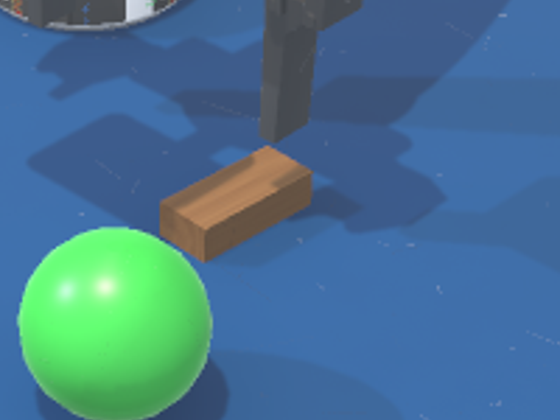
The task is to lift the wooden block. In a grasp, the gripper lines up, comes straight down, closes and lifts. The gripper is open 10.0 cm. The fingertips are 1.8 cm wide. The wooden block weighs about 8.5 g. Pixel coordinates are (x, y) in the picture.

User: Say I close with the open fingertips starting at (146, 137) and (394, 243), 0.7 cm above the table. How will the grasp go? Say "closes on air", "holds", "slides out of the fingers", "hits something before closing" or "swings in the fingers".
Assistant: holds
